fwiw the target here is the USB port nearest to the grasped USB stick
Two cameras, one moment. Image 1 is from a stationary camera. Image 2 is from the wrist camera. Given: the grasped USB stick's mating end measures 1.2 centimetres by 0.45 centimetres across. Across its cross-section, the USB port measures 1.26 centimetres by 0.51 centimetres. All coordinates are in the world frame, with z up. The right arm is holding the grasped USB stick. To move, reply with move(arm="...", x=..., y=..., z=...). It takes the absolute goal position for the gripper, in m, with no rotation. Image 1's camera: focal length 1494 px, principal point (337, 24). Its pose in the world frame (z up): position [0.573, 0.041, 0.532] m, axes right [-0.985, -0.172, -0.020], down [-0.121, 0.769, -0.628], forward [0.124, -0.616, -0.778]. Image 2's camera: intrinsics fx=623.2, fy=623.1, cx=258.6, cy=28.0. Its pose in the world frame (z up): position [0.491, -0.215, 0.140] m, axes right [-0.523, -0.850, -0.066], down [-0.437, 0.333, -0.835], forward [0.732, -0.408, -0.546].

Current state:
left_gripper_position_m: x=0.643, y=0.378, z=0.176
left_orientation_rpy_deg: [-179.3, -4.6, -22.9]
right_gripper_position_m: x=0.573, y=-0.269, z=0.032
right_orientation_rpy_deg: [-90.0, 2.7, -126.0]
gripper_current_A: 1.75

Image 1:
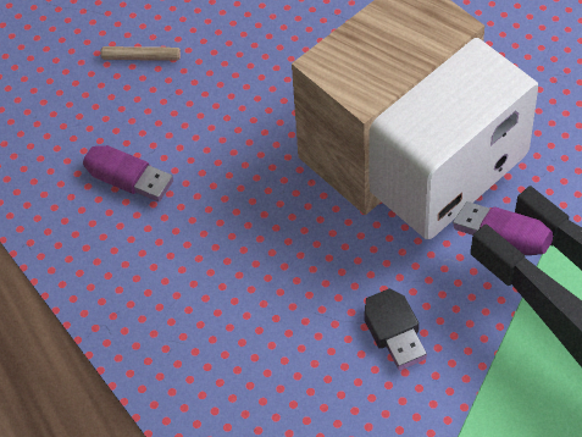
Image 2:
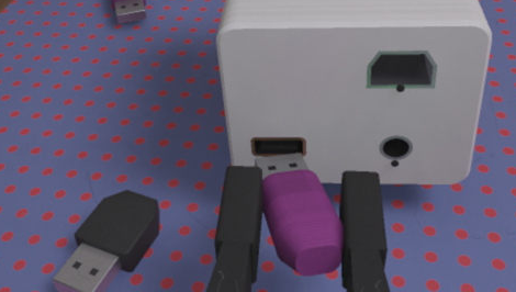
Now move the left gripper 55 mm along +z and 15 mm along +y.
move(arm="left", x=0.643, y=0.393, z=0.231)
